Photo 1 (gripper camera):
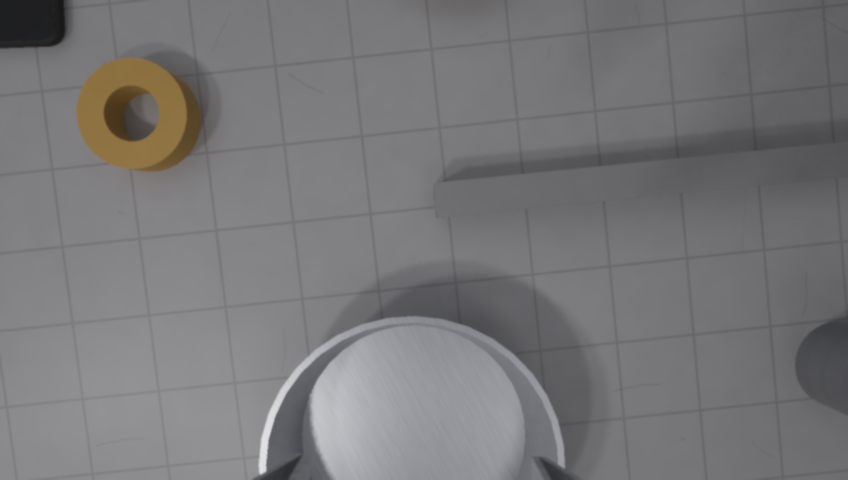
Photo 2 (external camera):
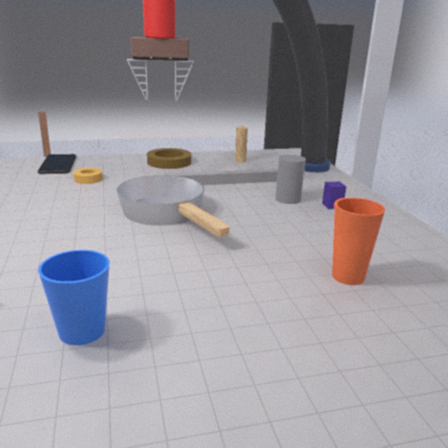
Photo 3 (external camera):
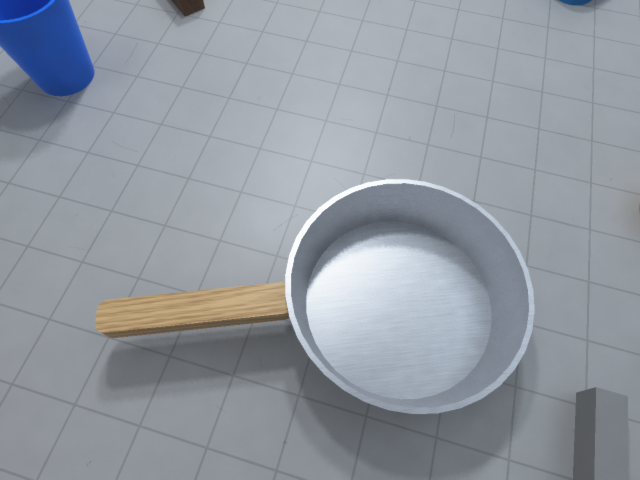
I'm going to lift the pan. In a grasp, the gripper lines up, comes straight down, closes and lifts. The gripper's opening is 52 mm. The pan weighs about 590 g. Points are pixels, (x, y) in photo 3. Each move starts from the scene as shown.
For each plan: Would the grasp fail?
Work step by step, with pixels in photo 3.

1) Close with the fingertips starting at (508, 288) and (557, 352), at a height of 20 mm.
Way in: a finger hits the pan at (523, 270).
Answer: Yes

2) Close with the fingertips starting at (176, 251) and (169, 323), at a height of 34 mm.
Way in: a finger hits the pan at (157, 320).
Answer: Yes
